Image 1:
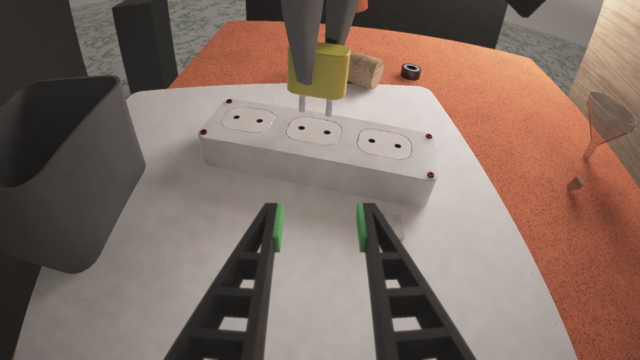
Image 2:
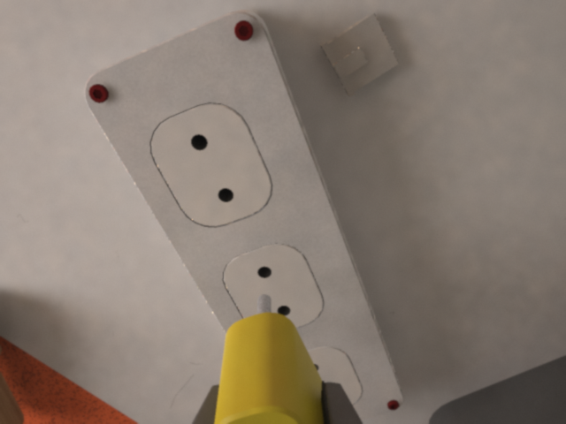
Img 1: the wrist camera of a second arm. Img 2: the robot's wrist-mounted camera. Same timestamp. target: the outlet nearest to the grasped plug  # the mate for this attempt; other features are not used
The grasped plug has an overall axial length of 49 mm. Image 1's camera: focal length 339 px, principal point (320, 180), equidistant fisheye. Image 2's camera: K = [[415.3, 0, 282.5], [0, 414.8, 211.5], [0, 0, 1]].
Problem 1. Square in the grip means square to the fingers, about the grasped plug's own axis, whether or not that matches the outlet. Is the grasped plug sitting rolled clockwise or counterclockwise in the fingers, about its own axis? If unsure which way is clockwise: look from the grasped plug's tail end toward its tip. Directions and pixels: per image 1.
counterclockwise
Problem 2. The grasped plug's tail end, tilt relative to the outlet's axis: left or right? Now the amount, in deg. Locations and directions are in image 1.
0°
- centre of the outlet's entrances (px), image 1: (314, 130)
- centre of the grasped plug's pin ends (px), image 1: (315, 113)
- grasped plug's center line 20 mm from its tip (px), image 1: (316, 88)
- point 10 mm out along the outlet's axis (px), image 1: (314, 118)
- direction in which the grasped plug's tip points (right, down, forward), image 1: [-0.06, 0.72, 0.69]
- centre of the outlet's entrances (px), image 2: (274, 292)
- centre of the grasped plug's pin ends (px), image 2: (275, 319)
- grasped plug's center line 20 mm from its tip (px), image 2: (276, 365)
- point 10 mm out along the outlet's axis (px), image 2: (274, 310)
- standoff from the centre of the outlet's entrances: 14 mm
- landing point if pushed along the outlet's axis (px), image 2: (274, 292)
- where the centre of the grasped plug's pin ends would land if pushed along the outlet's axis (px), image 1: (314, 130)
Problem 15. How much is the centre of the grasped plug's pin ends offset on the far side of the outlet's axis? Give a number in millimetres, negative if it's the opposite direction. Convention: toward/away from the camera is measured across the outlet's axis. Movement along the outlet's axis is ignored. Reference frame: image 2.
0
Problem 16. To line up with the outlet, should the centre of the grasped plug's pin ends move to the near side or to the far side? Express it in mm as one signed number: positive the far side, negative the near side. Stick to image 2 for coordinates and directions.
0
